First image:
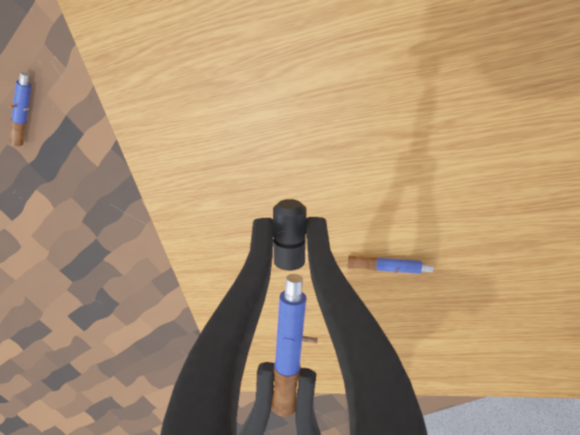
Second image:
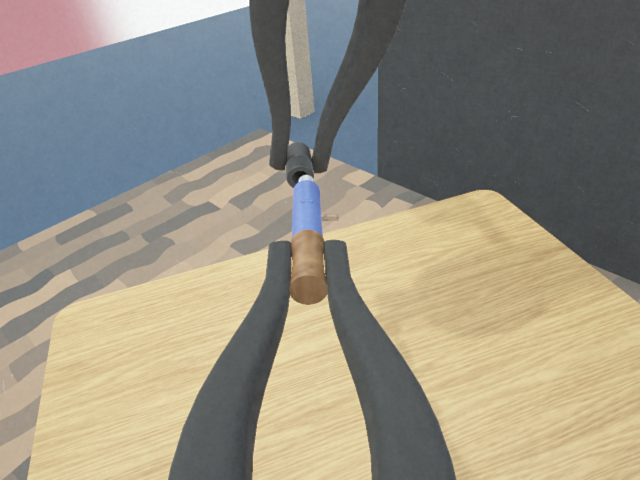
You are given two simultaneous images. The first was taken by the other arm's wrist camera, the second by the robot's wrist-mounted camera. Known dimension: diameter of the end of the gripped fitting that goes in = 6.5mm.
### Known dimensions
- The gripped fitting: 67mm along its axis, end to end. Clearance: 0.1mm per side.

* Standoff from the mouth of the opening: 0.58 cm
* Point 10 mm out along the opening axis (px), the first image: (289, 284)
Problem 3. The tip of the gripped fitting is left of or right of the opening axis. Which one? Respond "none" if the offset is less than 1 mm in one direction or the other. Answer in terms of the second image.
Right
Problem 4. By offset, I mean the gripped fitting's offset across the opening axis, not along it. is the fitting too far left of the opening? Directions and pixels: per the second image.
no
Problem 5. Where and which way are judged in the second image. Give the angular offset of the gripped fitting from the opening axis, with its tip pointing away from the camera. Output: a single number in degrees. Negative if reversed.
3
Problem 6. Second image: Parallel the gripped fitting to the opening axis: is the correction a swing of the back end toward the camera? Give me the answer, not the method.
No
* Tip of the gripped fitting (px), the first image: (294, 278)
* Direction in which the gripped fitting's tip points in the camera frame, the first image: [0.06, -0.91, -0.41]
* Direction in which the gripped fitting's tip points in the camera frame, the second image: [-0.03, -0.57, 0.82]
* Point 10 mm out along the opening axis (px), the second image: (301, 190)
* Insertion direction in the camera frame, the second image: [-0.08, -0.61, 0.79]
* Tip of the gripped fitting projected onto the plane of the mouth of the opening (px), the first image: (294, 265)
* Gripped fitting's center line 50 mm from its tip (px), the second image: (307, 255)
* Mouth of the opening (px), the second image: (300, 178)
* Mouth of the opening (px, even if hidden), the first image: (289, 262)
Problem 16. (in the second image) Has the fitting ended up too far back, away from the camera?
No
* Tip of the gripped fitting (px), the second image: (306, 181)
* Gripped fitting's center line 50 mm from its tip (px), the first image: (286, 377)
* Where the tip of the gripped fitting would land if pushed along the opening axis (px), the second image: (305, 174)
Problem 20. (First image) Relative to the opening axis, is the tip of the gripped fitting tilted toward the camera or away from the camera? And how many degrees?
Away, 3°
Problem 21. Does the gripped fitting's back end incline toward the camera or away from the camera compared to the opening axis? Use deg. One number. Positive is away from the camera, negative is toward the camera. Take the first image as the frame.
-3
